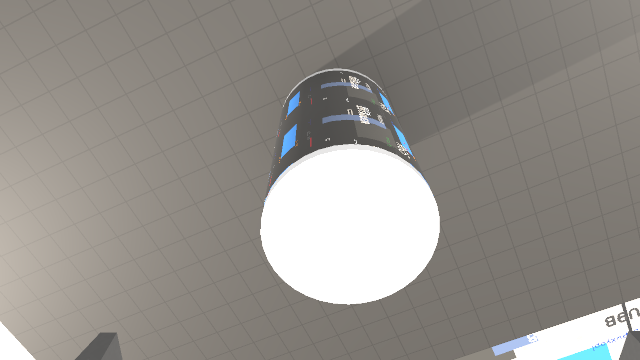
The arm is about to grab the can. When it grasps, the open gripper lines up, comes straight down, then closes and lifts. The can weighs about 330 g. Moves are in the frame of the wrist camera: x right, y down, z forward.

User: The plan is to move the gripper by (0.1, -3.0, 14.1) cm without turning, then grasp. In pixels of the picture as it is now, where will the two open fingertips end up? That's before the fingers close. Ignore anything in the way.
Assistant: (246, 177) and (435, 177)

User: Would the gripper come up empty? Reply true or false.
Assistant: false
